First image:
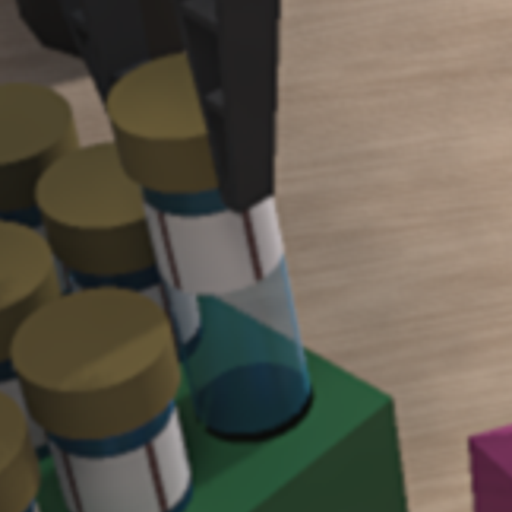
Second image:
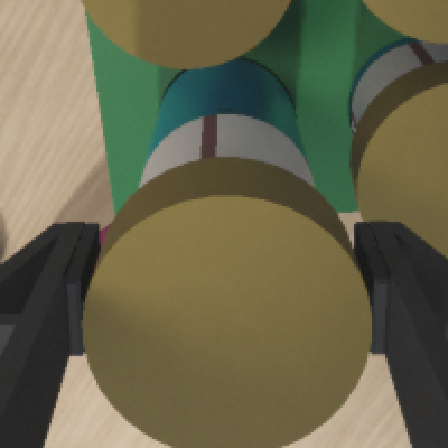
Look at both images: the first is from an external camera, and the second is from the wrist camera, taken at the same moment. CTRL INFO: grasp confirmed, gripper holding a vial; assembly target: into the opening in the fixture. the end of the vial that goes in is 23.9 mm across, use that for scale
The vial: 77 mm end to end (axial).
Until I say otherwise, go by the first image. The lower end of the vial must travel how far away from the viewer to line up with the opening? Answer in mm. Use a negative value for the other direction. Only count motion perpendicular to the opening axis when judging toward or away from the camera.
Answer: +0.1
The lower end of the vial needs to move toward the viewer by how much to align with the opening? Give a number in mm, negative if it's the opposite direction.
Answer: -0.1
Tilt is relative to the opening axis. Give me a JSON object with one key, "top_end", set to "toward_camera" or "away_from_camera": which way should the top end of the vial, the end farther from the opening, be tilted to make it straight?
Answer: {"top_end": "toward_camera"}
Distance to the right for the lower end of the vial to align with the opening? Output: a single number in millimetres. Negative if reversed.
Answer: +0.2
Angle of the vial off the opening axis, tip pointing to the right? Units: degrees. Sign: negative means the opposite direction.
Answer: +1
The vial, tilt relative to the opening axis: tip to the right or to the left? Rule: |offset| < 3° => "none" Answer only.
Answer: none
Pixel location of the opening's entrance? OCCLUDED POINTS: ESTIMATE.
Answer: (254, 402)
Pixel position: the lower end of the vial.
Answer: (252, 397)
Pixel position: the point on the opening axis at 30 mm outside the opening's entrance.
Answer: (233, 295)
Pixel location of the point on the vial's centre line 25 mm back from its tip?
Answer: (232, 305)
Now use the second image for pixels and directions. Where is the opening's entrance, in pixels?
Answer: (226, 123)
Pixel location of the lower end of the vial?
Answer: (226, 124)
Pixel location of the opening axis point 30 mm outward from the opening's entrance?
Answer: (218, 178)
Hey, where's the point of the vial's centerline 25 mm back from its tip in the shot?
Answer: (226, 169)
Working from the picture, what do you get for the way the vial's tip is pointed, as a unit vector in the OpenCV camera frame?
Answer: [0.00, -0.30, 0.95]
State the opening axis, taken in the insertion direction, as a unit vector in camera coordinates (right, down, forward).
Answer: [0.04, -0.30, 0.95]
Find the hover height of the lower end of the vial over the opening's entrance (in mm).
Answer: 1.7 mm
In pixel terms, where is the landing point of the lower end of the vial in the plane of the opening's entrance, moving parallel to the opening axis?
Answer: (226, 122)
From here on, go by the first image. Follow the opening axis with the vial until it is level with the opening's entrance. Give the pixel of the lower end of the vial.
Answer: (253, 403)
